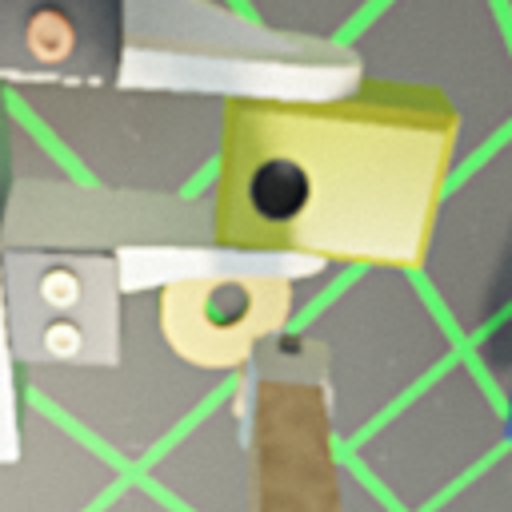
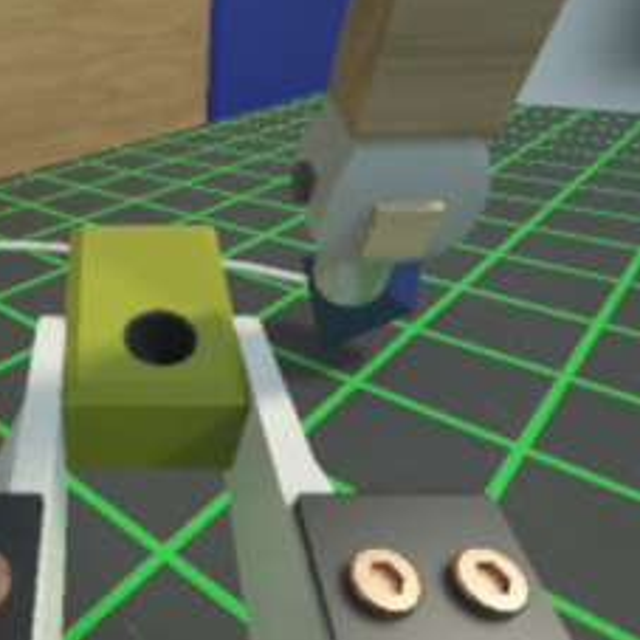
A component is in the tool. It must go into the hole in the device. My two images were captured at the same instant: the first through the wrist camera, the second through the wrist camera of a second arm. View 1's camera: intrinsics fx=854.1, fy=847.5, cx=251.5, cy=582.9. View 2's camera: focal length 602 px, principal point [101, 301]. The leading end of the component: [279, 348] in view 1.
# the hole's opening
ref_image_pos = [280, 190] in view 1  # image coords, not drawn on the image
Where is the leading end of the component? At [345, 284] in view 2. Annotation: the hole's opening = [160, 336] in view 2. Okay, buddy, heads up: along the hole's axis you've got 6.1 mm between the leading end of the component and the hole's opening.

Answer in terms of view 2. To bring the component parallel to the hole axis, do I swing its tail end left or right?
right
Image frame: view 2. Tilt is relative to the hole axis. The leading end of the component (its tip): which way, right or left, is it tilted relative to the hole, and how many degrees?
Right, 2°
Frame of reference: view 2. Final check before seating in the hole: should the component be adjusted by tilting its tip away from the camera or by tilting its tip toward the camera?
It should be adjusted by tilting its tip 2° toward the camera.
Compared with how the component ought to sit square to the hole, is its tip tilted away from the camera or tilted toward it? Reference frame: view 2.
Away from the camera
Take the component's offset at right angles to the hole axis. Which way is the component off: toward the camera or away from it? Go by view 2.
Away from the camera, 9.3 mm.
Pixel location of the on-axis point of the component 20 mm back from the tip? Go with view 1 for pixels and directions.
[284, 416]
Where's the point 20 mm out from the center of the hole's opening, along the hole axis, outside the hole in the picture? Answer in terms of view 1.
[287, 250]
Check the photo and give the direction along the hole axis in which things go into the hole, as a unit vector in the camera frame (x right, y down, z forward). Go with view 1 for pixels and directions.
[-0.02, -0.70, 0.71]
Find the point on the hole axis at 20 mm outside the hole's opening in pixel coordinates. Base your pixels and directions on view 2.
[175, 196]
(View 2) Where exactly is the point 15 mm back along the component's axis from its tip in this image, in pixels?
[385, 173]
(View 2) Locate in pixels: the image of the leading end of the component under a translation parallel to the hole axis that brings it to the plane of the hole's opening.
[330, 321]
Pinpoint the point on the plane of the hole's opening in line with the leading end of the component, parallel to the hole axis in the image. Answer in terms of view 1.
[277, 328]
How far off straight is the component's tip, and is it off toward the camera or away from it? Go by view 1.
2°, away from the camera
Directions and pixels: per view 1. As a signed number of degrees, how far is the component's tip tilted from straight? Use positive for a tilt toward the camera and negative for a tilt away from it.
-2°
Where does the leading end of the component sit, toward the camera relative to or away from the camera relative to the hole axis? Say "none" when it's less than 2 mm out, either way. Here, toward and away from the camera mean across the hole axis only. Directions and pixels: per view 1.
away
